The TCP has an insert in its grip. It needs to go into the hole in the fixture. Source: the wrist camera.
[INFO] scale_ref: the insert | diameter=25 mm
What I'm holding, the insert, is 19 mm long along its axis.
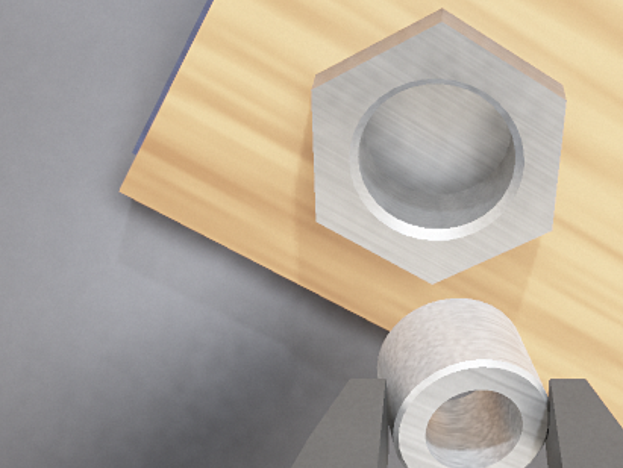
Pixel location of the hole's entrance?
[436, 163]

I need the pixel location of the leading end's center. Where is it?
[450, 363]

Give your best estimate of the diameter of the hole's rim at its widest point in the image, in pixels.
158

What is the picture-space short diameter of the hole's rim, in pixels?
145

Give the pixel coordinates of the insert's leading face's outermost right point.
[522, 356]

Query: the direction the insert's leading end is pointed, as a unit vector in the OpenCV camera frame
[-0.19, -0.54, 0.82]

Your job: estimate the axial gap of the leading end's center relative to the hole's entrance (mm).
43.3

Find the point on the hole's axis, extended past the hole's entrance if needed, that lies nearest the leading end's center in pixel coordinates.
[433, 280]

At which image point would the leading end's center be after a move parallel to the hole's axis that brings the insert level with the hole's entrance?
[451, 237]

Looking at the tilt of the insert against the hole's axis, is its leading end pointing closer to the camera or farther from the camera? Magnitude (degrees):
3° farther

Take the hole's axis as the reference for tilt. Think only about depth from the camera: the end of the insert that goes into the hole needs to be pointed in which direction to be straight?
Toward the camera

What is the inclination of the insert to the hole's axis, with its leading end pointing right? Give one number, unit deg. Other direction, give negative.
-11

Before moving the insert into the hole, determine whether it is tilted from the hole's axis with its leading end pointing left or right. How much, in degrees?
11° left

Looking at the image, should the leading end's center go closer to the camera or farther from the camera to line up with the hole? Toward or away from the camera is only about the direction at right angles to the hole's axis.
Closer

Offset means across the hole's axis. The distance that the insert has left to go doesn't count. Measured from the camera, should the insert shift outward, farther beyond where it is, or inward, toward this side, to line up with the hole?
Inward

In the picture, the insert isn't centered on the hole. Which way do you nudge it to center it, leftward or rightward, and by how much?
Leftward, 3.0 mm

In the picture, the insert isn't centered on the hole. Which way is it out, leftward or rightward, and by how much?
Rightward, 3.0 mm
